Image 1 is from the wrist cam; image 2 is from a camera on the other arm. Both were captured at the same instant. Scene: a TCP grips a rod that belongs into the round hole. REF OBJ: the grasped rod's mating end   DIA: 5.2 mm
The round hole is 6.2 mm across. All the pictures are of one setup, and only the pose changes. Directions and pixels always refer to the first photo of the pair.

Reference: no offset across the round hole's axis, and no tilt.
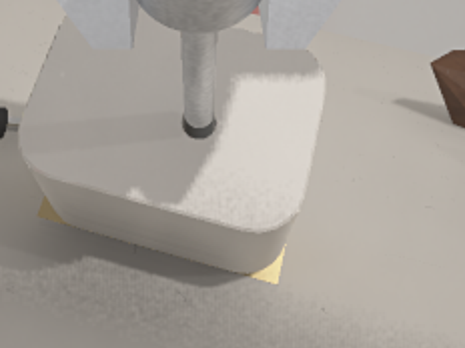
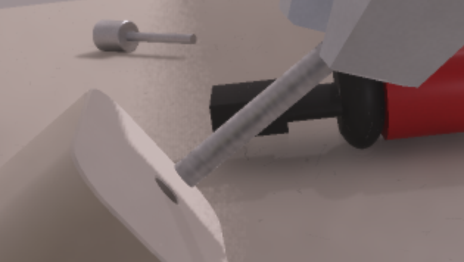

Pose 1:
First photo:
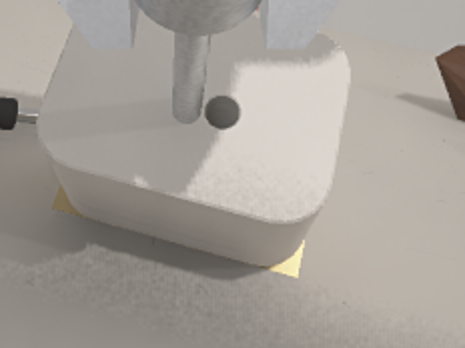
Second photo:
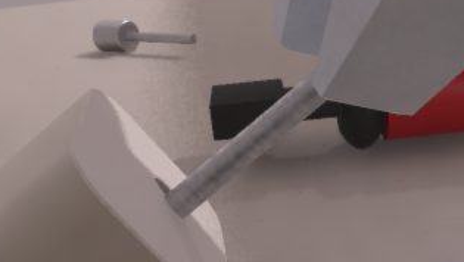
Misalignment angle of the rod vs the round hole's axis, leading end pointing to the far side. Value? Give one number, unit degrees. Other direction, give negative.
1
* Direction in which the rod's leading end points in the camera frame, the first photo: [-0.04, 0.51, 0.86]

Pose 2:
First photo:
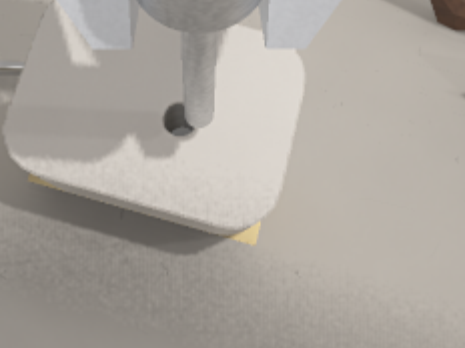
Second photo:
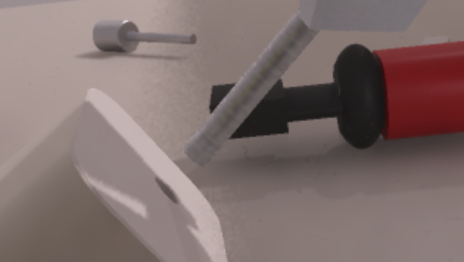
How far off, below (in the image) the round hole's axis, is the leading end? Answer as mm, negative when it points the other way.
0.3
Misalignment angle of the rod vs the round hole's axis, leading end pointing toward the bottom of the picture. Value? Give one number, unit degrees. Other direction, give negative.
11
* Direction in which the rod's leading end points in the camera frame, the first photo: [0.00, 0.53, 0.85]
